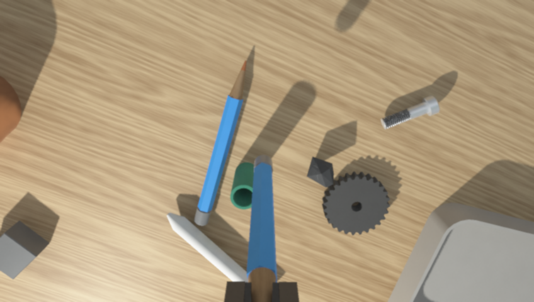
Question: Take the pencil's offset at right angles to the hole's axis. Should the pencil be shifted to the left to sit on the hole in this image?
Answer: Yes
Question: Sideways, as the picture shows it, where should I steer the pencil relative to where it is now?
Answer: Further left
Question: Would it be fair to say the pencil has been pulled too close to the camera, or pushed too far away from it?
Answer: pulled
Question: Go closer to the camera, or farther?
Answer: Farther.
